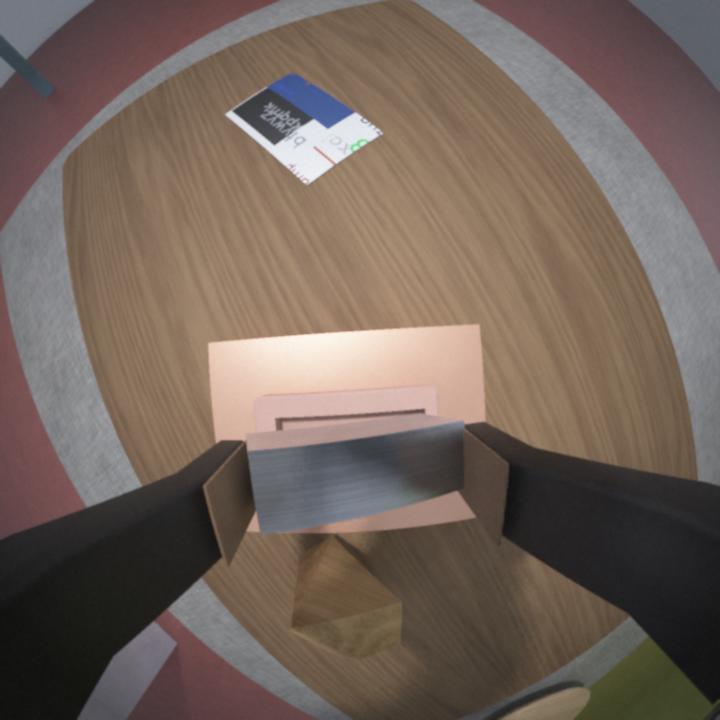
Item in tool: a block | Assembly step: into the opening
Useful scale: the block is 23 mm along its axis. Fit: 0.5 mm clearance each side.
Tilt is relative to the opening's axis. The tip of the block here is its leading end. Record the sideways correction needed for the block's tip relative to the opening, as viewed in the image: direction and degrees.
Right, 21°

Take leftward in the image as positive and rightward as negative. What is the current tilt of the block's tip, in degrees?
21°

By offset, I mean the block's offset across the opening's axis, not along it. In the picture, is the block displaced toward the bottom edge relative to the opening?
No

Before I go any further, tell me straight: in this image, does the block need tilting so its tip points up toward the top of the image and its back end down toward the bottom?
Yes

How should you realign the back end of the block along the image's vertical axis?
Tilt it down

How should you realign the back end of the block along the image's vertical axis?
Tilt it down

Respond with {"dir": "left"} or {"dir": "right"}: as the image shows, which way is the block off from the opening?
{"dir": "left"}

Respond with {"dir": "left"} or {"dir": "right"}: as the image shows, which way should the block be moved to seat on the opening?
{"dir": "right"}
